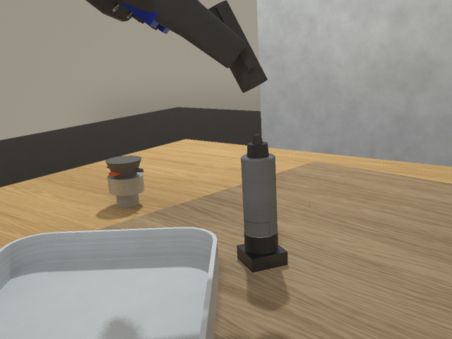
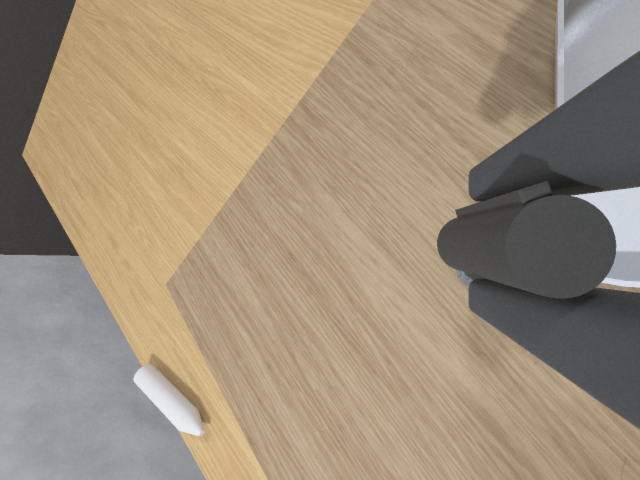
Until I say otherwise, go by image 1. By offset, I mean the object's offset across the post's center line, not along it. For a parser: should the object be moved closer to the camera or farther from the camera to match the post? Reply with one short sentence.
It should be moved farther from the camera.
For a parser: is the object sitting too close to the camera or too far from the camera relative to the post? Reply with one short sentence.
It is too close to the camera.
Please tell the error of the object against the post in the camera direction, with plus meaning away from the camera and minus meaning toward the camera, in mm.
-6.6 mm
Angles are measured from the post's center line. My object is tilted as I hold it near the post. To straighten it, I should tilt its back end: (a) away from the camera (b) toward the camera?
b
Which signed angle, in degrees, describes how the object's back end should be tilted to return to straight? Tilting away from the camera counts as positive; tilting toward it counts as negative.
-2.4°
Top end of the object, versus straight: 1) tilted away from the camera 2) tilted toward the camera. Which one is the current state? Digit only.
1
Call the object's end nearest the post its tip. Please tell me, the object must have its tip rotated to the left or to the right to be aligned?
To the left.
